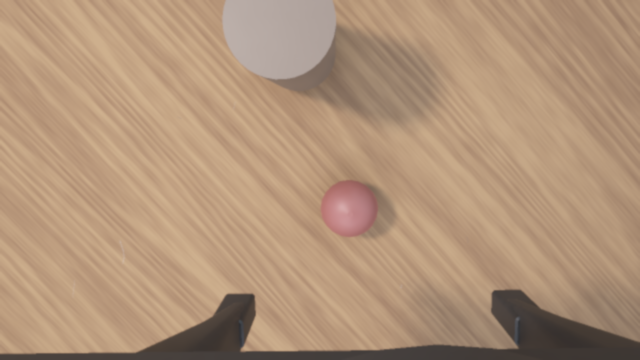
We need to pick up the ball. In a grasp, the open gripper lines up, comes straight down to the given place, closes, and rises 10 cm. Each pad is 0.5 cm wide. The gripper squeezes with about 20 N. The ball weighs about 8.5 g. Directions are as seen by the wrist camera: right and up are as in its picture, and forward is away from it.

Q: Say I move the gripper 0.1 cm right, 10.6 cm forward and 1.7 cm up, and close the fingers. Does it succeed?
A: Yes

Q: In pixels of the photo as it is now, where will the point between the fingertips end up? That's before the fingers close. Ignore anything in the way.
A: (352, 217)

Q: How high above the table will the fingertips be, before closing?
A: 1.4 cm

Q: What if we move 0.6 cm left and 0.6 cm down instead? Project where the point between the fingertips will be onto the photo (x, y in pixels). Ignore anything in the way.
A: (353, 322)

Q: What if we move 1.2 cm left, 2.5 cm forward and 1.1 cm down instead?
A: (330, 317)

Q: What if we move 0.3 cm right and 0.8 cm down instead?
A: (381, 329)
